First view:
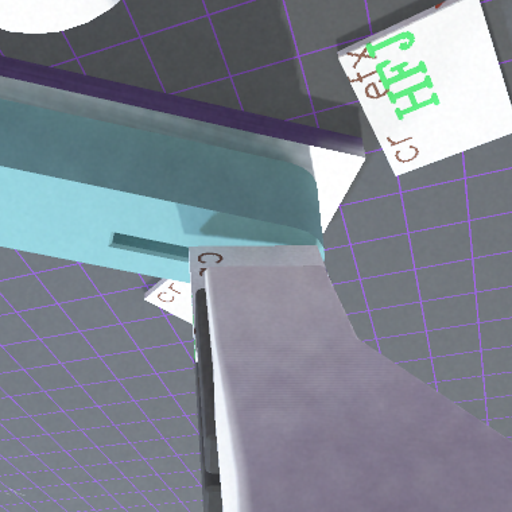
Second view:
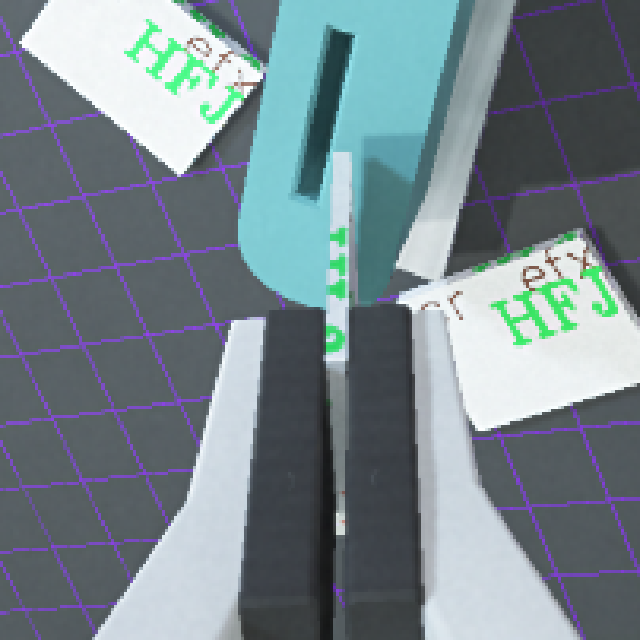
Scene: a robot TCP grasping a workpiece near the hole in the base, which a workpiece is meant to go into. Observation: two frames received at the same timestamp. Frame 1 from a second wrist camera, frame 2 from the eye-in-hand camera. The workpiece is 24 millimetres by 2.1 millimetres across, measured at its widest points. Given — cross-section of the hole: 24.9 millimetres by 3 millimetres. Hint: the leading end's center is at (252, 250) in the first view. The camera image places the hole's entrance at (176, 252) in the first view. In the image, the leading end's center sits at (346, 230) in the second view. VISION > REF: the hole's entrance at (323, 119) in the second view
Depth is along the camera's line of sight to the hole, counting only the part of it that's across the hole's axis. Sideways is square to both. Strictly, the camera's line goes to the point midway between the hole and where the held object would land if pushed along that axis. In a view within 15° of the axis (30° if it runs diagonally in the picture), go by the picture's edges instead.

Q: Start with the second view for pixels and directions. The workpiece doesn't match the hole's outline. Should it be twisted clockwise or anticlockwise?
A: clockwise

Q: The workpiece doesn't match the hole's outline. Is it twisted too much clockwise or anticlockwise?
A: anticlockwise

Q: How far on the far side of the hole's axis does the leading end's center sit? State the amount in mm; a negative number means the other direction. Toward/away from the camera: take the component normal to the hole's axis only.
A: 12

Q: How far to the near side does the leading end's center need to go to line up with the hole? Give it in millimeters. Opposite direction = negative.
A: 12

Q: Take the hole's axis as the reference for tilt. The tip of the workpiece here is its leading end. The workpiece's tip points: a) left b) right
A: a

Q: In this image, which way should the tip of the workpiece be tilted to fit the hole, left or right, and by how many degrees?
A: Right, 17 degrees

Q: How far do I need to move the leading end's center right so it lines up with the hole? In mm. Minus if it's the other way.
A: -9
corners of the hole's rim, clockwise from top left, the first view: (114, 234), (240, 260), (235, 269), (111, 245)
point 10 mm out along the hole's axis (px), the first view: (172, 292)
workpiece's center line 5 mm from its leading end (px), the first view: (255, 263)
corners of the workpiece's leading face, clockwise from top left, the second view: (333, 151), (350, 150), (359, 304), (342, 305)
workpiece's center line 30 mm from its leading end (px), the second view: (342, 434)
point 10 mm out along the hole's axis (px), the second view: (294, 165)
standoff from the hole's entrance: 1 mm
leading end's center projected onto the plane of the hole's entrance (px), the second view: (349, 223)
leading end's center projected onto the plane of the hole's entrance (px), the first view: (252, 245)

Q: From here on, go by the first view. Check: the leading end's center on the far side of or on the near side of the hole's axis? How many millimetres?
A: near side, 3 mm

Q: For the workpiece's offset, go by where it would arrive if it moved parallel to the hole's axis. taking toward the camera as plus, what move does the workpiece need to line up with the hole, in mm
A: -3 mm

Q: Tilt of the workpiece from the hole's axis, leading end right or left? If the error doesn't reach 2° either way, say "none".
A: left

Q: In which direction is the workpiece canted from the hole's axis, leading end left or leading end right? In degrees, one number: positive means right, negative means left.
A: -5

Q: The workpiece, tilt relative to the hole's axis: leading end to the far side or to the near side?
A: far side

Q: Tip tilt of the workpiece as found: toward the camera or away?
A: As found, the tip is tilted 17° away from the camera.
